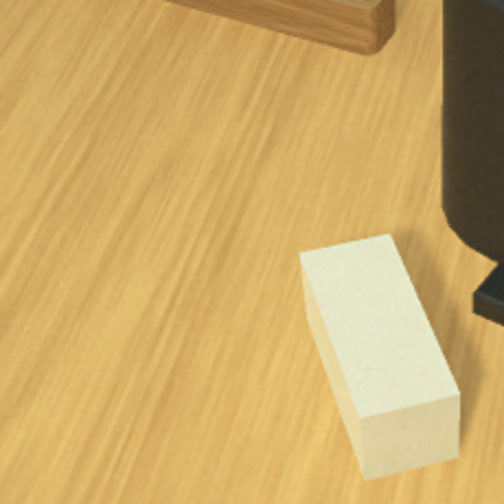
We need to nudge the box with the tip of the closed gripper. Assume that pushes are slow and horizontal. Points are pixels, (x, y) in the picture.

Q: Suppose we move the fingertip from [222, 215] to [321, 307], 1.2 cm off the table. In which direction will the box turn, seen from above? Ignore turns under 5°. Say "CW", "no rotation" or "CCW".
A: no rotation
